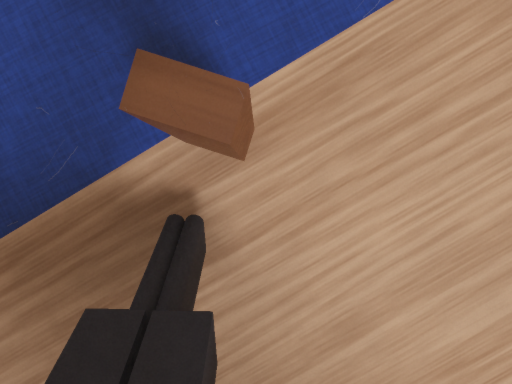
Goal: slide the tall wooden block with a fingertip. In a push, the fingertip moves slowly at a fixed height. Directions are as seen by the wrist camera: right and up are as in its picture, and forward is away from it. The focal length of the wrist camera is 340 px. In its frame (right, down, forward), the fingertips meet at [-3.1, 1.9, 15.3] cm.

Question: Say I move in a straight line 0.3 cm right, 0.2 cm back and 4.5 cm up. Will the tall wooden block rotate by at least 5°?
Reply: Yes

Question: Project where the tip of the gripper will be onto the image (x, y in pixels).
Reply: [193, 134]

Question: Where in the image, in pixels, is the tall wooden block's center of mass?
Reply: [207, 122]

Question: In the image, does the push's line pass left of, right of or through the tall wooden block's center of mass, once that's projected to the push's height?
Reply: Left of it
